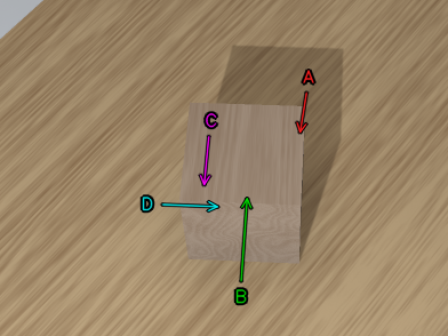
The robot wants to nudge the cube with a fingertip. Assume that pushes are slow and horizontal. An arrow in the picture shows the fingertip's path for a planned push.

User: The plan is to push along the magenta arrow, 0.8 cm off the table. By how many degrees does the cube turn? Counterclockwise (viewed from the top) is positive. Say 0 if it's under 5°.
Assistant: 23

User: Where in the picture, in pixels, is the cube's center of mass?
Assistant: (245, 184)

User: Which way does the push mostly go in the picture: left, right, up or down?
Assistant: down

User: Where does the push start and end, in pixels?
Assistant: From (208, 136) to (204, 184)
